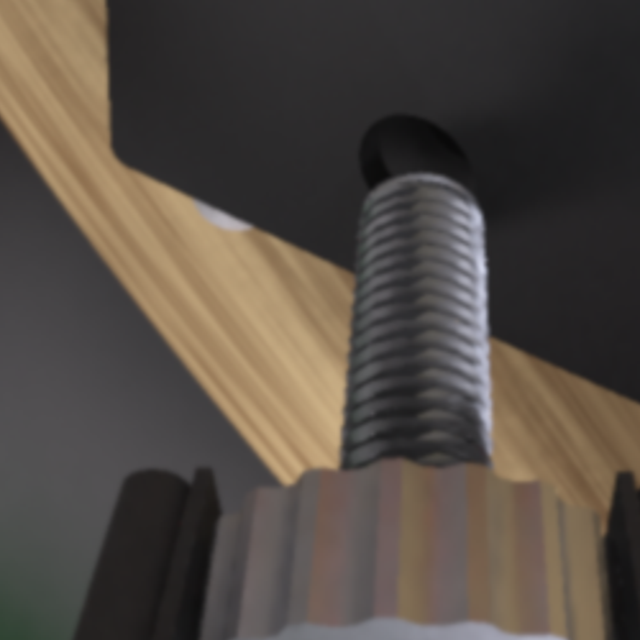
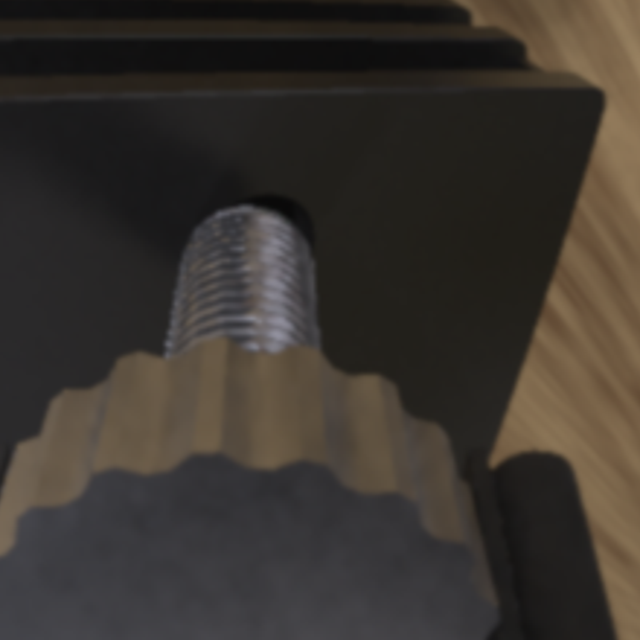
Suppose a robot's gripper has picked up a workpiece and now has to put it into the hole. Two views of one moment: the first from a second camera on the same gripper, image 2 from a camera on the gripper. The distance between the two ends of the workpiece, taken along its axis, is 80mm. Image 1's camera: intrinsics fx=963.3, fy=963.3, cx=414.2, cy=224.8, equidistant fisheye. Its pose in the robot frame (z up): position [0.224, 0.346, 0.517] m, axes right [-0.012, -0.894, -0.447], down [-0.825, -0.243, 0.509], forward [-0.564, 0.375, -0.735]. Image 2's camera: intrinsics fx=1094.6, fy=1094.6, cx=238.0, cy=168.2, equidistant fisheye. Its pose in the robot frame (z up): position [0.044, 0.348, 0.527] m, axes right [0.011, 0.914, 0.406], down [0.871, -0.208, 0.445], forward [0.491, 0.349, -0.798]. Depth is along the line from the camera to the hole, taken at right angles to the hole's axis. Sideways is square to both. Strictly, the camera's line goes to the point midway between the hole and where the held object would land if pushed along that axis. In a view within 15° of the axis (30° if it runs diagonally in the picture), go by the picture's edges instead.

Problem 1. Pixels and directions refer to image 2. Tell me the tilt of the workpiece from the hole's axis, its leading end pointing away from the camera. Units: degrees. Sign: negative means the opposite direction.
21
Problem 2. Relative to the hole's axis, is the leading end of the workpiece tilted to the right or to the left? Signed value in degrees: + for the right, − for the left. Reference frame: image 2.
17
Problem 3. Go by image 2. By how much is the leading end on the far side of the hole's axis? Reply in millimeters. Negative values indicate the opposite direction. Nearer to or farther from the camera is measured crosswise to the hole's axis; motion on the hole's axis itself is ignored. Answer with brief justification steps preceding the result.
Image 2: leading end at [247, 263], hole at [254, 253]
Image 1: leading end at [421, 216], hole at [415, 172]
Let g be the gap along the axis, d the offset away from image 2's camera, and s the offset to the right in image 2
s ≈ -1.9 mm
In image 2 it looks 0.4 mm out along the axis: 0.66 g + 0.76 d + 0.01 s = 0.4
In image 1 it looks 4.5 mm out along the axis: 0.65 g - 0.28 d + 0.71 s = 4.5
Solving: g = 6.7 mm, d = -5.3 mm
Answer: -5.3
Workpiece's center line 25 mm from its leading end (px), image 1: [418, 333]
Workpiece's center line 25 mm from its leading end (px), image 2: [243, 348]
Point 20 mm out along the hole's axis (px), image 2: [312, 323]
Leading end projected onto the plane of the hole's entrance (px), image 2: [229, 241]
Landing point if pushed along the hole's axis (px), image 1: [438, 196]
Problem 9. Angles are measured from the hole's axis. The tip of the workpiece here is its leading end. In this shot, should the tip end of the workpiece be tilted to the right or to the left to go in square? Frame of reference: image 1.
It should be tilted to the right.
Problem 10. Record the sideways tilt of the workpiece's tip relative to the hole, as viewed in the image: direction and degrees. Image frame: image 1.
Left, 25°
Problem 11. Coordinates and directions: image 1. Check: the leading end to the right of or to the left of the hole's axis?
Right
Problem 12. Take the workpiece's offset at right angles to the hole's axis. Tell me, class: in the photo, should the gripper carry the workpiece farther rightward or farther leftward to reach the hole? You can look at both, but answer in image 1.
It should carry it farther leftward.
